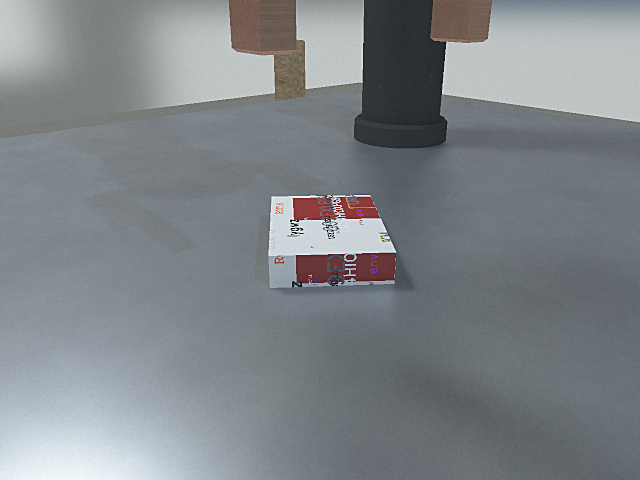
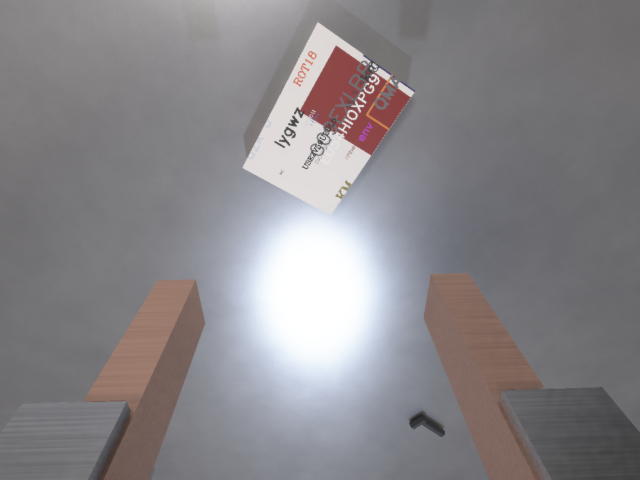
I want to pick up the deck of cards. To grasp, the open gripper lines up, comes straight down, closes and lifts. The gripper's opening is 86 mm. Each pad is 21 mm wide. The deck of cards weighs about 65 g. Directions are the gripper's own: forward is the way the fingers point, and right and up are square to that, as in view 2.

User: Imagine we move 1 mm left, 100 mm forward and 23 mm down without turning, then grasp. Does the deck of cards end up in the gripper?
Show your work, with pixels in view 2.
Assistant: Open fingertips: (245, 230) and (377, 228)
Their height above the table: 7 mm
Way in: clear.
Between the pads: nothing. They close 4 mm to the side of it.
Answer: No.

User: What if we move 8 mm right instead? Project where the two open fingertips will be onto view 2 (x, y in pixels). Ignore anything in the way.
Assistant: (221, 299) and (445, 293)

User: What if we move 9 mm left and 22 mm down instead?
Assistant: (187, 342) and (396, 337)

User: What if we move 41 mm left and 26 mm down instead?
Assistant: (111, 351) and (319, 345)

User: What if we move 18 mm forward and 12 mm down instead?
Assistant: (216, 294) and (410, 289)
